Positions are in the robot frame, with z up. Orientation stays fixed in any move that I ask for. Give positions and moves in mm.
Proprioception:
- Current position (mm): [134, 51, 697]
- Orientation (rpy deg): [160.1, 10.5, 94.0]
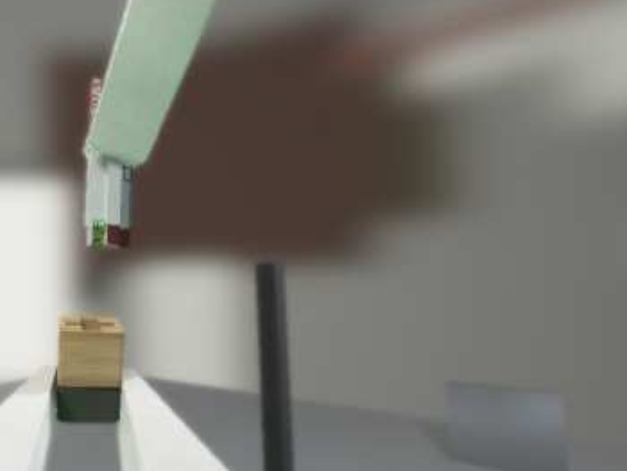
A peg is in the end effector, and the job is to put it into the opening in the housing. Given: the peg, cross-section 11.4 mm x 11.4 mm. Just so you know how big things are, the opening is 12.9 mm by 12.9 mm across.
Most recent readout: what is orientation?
[160.1, 10.5, 94.0]

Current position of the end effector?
[134, 51, 697]
